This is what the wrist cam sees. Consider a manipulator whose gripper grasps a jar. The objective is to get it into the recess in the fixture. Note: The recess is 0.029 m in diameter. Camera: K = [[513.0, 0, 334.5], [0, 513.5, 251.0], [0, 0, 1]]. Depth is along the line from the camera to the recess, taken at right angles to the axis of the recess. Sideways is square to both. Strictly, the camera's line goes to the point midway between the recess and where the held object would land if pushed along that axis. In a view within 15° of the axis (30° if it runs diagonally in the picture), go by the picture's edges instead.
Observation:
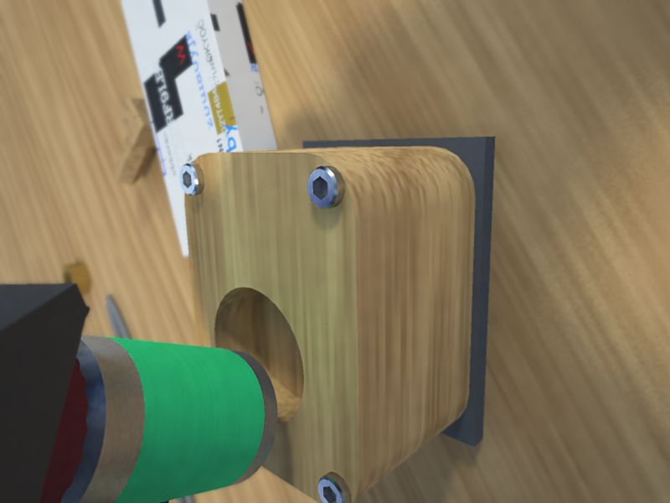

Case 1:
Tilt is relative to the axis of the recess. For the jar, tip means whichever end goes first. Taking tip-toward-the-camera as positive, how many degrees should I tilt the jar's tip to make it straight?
21 degrees

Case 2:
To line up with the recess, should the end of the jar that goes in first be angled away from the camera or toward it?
toward

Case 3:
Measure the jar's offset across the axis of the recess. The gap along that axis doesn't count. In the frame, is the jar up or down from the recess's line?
It's down from the line in the frame.

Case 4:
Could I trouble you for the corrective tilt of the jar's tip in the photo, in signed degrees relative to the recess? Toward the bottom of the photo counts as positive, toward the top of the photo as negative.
-16°

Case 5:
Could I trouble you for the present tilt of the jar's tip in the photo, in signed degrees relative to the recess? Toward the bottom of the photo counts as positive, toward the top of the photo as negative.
+16°

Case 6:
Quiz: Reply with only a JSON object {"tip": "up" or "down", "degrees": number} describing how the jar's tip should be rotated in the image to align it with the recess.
{"tip": "up", "degrees": 16}
